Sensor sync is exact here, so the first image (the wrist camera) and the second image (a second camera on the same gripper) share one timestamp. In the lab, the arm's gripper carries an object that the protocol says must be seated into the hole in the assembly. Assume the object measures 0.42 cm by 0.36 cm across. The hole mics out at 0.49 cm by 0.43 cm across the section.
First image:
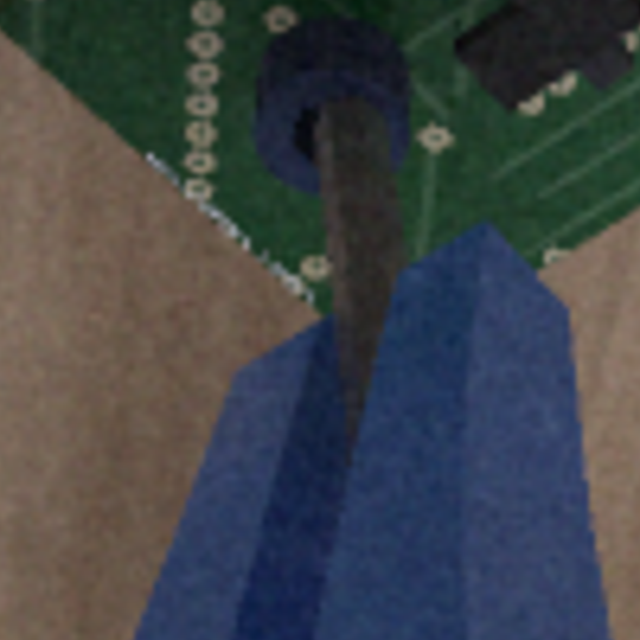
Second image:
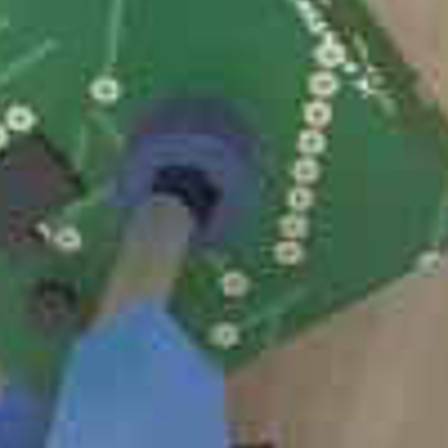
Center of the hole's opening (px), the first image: (331, 138)
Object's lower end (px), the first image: (349, 122)
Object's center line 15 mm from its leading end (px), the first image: (369, 267)
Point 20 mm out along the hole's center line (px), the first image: (320, 366)
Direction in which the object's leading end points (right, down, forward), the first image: [-0.14, -0.54, 0.83]
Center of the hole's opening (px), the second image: (183, 196)
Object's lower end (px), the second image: (165, 216)
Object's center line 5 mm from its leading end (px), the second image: (149, 259)
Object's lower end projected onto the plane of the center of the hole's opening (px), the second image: (166, 214)
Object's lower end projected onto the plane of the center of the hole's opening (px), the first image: (349, 118)
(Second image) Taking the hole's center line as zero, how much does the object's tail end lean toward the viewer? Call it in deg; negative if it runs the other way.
-5
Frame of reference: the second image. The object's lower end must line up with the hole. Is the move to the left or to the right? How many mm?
0.9 mm right
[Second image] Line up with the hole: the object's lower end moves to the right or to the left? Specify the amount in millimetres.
0.9 mm right
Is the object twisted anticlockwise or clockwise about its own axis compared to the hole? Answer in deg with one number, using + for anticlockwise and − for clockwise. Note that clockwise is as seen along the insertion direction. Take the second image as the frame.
-1
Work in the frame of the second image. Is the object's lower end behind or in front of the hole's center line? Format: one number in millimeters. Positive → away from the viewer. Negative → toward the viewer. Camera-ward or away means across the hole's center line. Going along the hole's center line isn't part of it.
1.6
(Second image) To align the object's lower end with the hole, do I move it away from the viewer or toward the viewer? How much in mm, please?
1.6 mm toward
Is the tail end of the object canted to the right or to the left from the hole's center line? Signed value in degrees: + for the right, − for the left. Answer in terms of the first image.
5
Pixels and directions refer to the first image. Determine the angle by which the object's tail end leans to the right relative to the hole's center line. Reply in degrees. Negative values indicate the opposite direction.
5
